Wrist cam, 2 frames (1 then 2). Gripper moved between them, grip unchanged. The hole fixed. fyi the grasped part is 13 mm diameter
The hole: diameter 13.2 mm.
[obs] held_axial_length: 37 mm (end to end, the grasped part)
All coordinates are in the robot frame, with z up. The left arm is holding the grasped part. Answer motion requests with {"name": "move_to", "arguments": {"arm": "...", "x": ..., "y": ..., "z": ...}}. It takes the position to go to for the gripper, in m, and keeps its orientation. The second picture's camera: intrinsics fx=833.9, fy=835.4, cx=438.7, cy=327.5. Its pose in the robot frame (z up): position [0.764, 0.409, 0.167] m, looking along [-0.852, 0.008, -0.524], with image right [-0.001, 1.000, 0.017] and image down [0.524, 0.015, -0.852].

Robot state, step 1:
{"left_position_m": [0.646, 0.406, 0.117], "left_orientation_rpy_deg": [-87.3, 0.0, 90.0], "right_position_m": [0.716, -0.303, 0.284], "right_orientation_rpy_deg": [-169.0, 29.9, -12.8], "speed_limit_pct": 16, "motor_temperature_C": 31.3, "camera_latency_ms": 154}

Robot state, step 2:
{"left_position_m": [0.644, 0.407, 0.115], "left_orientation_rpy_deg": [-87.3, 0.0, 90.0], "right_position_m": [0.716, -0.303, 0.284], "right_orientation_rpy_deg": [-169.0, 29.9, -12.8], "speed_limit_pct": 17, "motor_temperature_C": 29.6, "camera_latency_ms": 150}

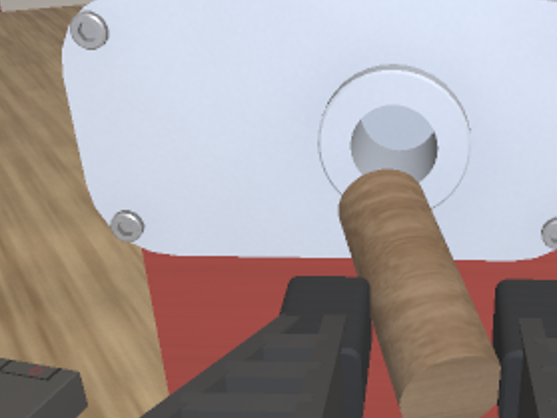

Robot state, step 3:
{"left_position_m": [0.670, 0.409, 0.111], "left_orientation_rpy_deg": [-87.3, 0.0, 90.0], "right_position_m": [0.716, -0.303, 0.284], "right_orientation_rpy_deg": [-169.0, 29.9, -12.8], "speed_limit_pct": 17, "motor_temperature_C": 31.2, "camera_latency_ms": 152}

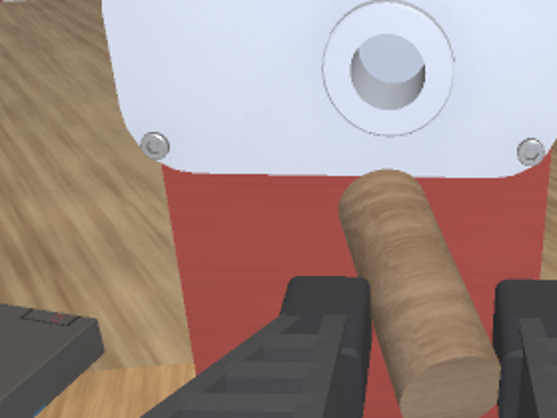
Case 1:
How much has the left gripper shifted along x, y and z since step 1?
[0.024, 0.003, -0.006]
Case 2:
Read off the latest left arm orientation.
[-87.3, 0.0, 90.0]
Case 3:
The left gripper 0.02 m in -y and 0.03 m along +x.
{"name": "move_to", "arguments": {"arm": "left", "x": 0.700, "y": 0.389, "z": 0.111}}
